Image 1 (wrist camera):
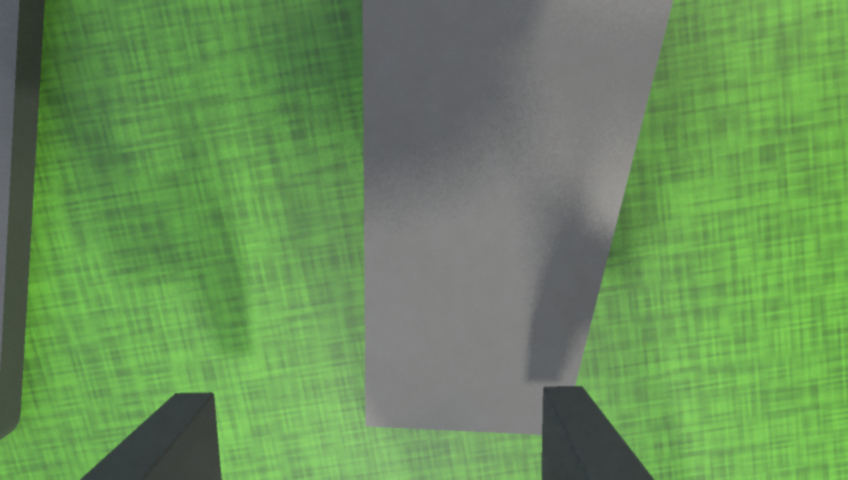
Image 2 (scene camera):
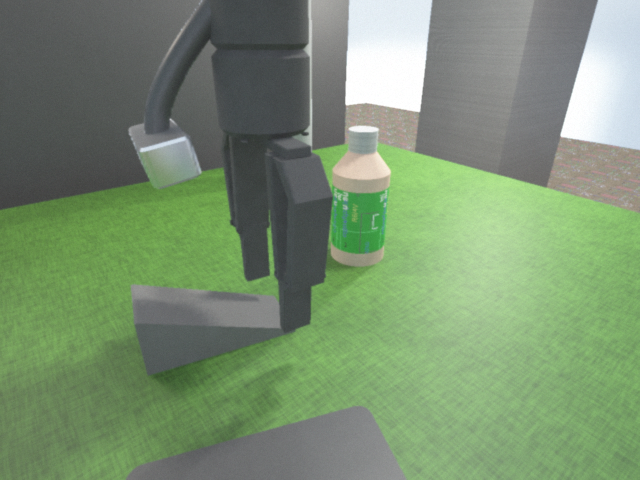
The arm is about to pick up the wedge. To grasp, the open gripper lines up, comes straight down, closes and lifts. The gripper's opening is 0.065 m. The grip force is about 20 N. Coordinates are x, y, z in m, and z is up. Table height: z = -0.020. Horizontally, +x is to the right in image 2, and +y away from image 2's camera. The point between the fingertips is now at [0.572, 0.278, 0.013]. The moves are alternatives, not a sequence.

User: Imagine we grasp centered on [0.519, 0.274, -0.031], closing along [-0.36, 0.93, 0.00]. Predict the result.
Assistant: A finger hits the table on the way in.

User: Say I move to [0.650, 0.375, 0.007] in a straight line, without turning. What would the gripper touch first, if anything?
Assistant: The bottle

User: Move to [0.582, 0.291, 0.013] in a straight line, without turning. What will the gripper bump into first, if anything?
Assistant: Nothing

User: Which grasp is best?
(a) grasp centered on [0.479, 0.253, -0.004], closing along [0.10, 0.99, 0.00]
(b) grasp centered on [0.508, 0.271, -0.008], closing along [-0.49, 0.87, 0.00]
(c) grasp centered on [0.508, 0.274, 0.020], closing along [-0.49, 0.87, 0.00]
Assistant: (b)

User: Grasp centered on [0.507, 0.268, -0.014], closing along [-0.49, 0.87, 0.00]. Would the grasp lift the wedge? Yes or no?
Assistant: Yes

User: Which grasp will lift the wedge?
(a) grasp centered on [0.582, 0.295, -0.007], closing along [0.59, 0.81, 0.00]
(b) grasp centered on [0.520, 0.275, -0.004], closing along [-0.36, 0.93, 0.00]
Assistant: (b)

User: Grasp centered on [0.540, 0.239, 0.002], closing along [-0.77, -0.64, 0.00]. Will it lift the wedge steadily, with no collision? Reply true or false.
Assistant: false

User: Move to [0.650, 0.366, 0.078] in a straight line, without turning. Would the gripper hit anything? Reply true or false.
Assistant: true

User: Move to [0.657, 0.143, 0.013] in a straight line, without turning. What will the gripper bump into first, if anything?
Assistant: Nothing
